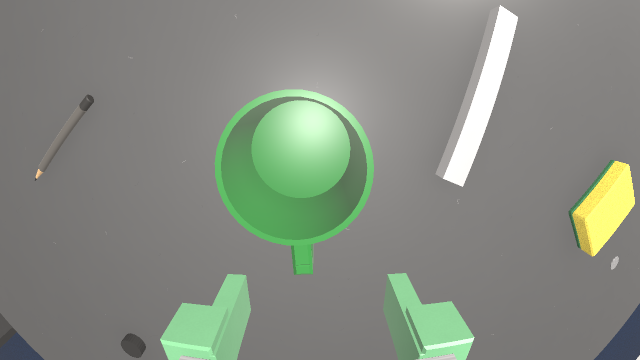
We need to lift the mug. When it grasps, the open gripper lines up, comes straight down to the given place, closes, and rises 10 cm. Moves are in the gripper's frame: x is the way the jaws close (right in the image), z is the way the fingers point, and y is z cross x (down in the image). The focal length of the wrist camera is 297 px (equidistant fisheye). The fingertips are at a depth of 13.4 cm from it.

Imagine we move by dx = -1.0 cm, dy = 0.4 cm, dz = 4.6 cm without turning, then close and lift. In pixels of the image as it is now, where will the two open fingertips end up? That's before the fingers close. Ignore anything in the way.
(249, 255) and (354, 256)

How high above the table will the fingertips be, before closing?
6.2 cm

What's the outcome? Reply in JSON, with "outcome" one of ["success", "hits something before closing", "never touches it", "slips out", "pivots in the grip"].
{"outcome": "success"}

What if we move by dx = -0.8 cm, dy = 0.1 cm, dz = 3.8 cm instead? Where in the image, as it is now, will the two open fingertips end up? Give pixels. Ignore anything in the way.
(247, 257) and (357, 258)

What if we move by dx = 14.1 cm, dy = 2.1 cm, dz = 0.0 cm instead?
(501, 307) and (572, 288)
